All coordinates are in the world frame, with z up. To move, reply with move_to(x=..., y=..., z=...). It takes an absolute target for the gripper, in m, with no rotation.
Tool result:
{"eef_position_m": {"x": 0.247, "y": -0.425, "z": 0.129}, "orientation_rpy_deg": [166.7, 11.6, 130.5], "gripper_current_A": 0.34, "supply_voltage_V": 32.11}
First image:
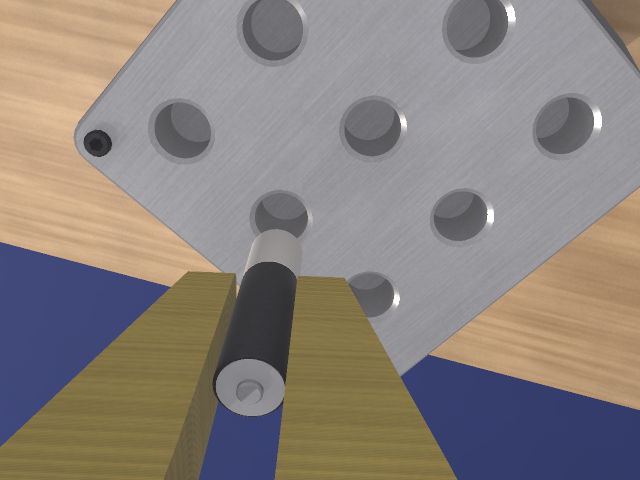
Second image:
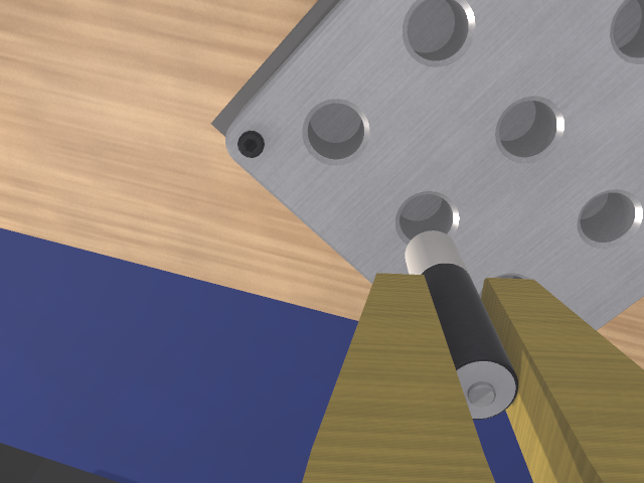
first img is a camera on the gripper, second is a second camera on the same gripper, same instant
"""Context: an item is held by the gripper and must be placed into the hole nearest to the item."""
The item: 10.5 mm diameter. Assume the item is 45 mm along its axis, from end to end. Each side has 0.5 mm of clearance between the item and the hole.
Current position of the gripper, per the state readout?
{"x": 0.247, "y": -0.425, "z": 0.129}
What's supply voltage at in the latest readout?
32.11 V
